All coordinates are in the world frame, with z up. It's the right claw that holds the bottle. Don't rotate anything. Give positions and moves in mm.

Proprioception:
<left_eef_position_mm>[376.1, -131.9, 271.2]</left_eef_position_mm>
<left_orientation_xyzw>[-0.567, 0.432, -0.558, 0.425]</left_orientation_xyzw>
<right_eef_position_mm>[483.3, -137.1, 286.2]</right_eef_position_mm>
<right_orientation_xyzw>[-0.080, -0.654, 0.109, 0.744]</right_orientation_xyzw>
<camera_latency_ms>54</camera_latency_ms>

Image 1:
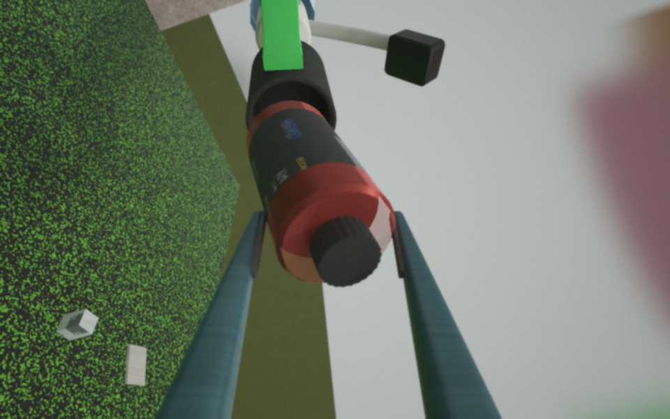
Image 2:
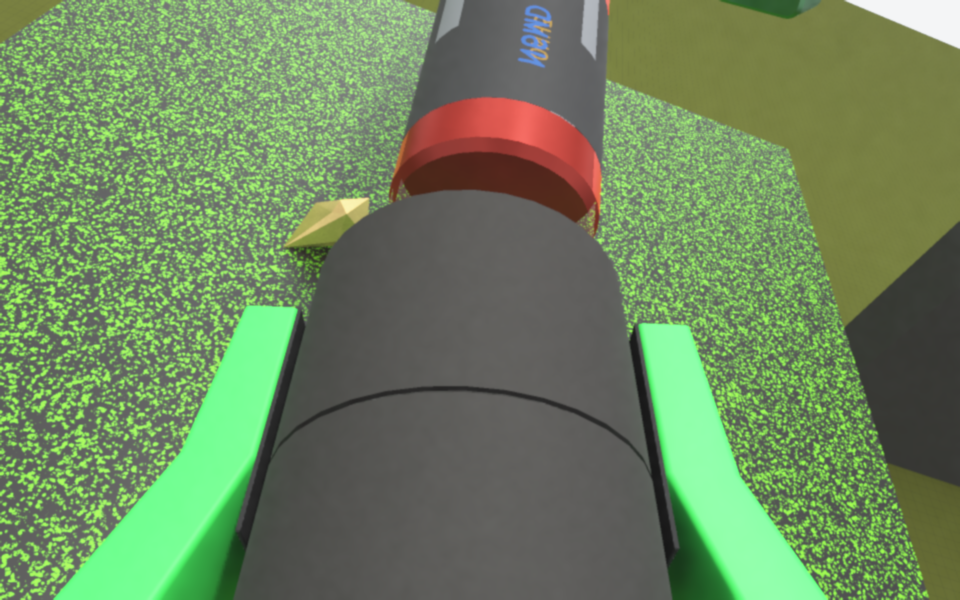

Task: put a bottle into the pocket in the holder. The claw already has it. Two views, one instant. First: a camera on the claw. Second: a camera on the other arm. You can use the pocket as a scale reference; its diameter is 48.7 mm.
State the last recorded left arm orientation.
[-0.567, 0.432, -0.558, 0.425]
